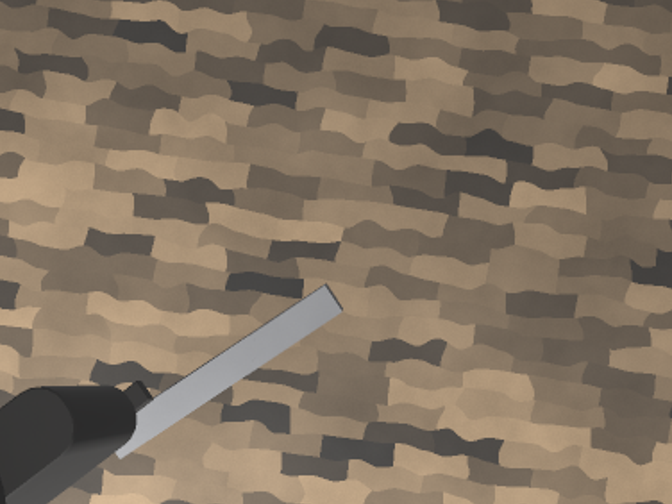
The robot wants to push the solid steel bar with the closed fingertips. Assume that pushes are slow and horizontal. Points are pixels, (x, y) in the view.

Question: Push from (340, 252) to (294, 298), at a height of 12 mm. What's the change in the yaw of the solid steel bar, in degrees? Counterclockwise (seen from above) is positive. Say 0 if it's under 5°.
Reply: 0
